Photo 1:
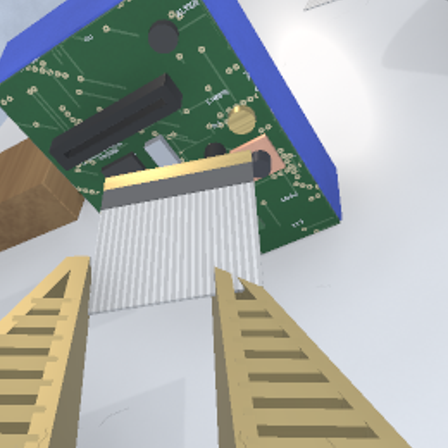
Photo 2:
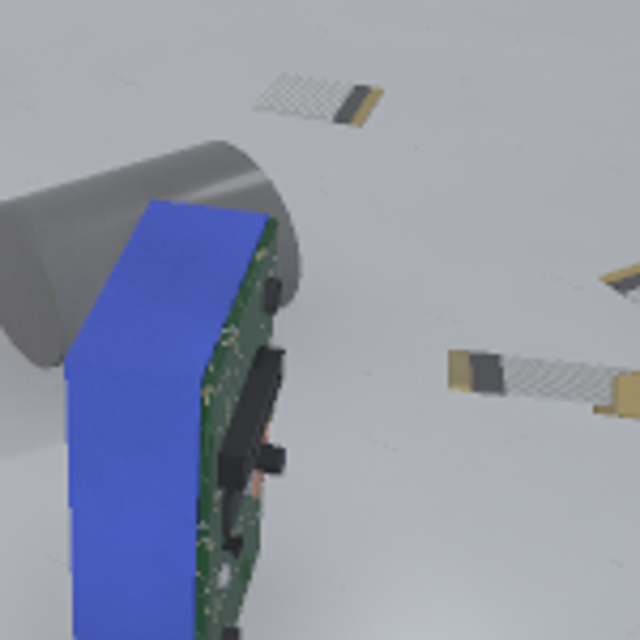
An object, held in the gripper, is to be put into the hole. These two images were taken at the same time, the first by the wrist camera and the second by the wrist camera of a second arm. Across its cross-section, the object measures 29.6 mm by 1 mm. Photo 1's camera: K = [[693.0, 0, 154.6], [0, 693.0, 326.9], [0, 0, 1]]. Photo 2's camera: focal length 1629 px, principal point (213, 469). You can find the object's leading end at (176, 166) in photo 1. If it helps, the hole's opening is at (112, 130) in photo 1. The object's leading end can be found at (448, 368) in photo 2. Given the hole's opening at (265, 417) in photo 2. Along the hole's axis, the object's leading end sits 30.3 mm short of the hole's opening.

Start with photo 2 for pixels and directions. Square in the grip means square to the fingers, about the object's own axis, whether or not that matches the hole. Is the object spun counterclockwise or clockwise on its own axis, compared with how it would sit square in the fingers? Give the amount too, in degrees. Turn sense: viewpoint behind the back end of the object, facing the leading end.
15° counterclockwise

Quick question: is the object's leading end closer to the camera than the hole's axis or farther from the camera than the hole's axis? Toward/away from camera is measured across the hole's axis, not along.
Farther

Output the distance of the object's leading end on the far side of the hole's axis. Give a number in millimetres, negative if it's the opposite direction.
18

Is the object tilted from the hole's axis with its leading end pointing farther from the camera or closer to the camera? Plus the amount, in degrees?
3° closer

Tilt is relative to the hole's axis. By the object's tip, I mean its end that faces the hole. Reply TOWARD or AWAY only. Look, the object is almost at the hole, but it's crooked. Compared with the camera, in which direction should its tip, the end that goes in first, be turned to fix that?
AWAY

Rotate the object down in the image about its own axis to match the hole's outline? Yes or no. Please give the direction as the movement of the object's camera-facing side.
Yes

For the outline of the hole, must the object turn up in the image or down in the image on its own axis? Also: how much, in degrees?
20° down
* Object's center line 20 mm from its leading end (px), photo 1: (174, 232)
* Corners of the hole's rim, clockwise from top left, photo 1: (62, 154), (161, 98), (166, 104), (67, 159)
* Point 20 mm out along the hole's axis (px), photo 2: (376, 434)
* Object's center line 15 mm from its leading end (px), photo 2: (529, 377)
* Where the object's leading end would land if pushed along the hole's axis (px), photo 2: (288, 345)
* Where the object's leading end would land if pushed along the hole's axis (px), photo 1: (186, 82)
